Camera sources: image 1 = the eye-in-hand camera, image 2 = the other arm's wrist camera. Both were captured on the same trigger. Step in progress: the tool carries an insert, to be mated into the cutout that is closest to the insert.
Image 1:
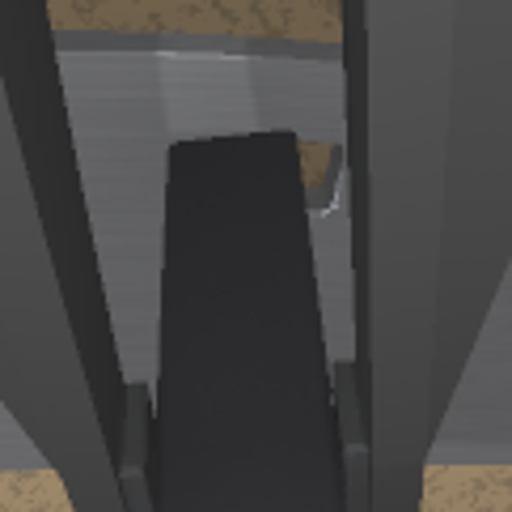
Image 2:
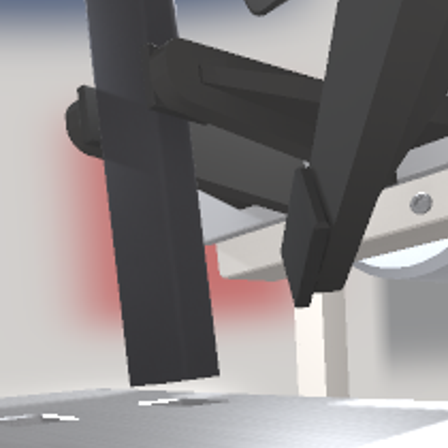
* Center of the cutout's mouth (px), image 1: x=278, y=177
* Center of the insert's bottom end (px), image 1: x=235, y=170
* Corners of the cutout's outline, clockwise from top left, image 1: x=221, y=139, x=346, y=146, x=331, y=213, x=211, y=208
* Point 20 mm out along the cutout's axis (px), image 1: x=304, y=270
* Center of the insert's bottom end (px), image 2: x=174, y=381
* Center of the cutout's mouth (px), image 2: x=182, y=402
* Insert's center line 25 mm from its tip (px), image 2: x=158, y=244
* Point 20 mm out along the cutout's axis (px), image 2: x=175, y=285
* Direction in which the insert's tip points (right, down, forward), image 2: [0.12, 0.99, -0.01]
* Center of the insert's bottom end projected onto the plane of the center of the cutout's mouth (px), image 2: x=175, y=399
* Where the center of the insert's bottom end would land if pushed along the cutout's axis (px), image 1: x=232, y=156

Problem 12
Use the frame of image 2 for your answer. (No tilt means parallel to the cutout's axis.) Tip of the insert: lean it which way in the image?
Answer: Left

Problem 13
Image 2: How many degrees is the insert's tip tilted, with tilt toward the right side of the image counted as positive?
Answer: 3°

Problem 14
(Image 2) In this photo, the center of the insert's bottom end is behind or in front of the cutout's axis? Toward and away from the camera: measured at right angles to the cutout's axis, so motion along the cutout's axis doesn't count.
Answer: Behind

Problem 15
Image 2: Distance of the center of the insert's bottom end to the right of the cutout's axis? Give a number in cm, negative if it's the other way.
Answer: -0.12

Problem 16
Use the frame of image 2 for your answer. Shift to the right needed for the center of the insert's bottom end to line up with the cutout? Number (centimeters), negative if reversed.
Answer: +0.12

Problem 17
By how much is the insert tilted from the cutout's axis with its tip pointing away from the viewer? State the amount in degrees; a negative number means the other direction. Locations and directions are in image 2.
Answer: -4

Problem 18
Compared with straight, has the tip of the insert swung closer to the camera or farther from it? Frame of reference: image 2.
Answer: closer

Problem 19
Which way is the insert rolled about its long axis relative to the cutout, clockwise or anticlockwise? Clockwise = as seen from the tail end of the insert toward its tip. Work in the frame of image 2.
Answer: Anticlockwise
